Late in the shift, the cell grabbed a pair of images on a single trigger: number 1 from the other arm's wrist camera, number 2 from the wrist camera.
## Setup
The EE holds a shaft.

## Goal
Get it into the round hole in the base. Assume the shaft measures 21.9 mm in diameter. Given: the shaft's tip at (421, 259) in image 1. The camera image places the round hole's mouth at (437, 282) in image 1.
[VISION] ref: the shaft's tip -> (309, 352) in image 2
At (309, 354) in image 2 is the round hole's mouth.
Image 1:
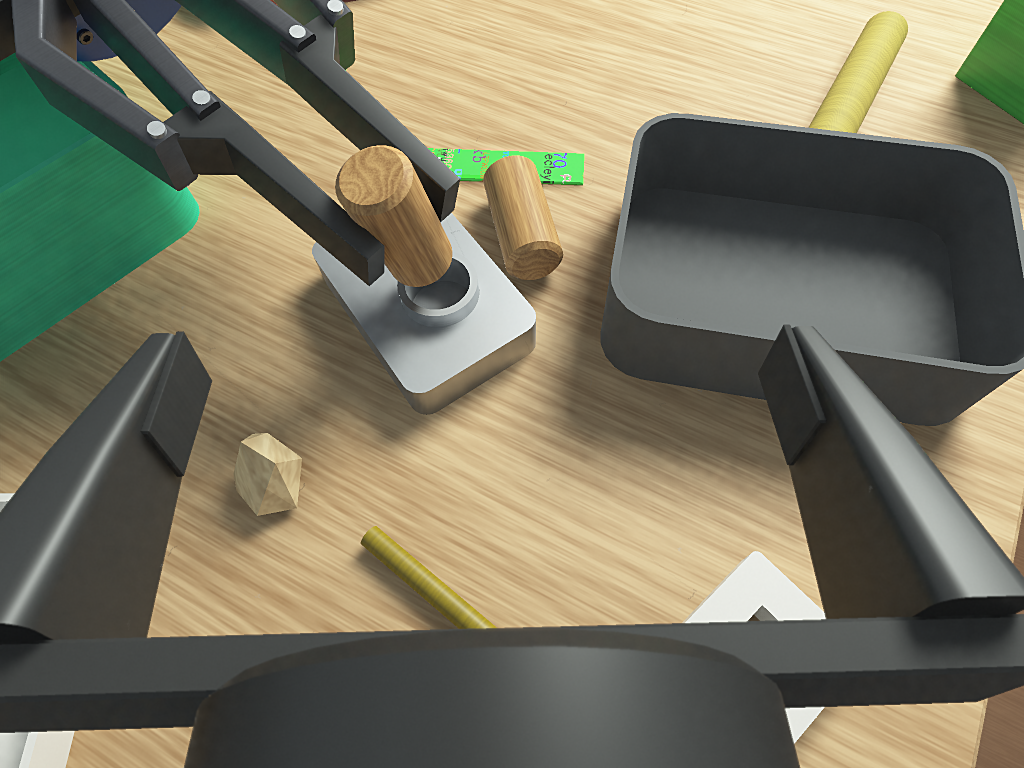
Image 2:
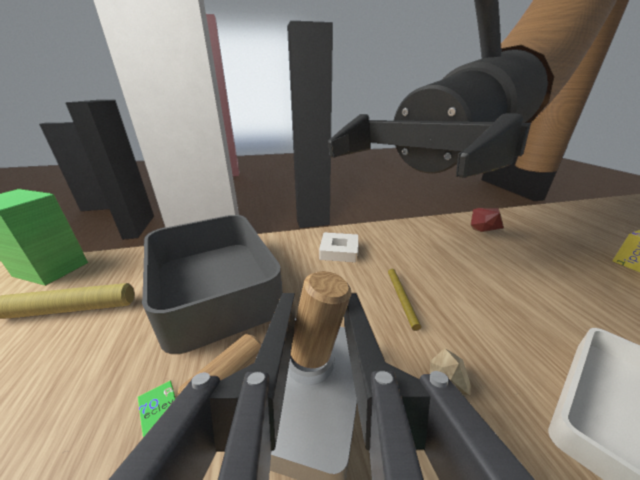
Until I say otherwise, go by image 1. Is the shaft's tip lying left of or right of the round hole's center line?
left

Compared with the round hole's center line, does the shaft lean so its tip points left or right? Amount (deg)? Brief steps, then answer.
Tip at (421, 259)
30 mm back along its center line: (392, 210)
If it were straight, that would be at (406, 195)
The difference has a component of 16.9 px left
At about 3.46 px/mm, that's 16.9 / 3.46 = 4.9 mm
Its upper end leans asin(4.9 / 30) = 9° that way, so its tip points right
Final answer: right, 9°

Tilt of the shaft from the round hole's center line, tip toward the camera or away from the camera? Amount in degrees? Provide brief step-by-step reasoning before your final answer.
Tip at (421, 259)
30 mm back along its center line: (392, 210)
If it were straight, that would be at (406, 195)
The difference has a component of 9.7 px toward the camera
At about 2.6 px/mm, that's 9.7 / 2.6 = 3.7 mm
Its upper end leans asin(3.7 / 30) = 7° that way, so its tip points away from the camera
Final answer: away, 7°

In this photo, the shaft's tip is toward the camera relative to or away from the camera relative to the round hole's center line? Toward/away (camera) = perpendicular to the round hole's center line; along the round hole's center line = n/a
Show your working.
Image 1: tip at (421, 259), round hole at (437, 282)
Image 2: tip at (309, 352), round hole at (309, 354)
Let g be the gap along the axis, d the offset away from image 1's camera, and s the offset to the right in image 1
s ≈ -3.3 mm
In image 1 it looks 8.3 mm out along the axis: 0.6 g + 0.8 d + 0.01 s = 8.3
In image 2 it looks 0.9 mm out along the axis: 0.61 g - 0.61 d + 0.5 s = 0.9
Solving: g = 8.3 mm, d = 4.2 mm
Final answer: away
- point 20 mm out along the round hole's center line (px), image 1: (428, 244)
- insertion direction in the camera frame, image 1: [0.03, 0.45, 0.89]
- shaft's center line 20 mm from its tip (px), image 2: (317, 325)
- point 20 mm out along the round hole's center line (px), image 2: (309, 328)
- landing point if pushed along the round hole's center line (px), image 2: (310, 362)
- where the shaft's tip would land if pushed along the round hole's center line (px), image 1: (425, 274)
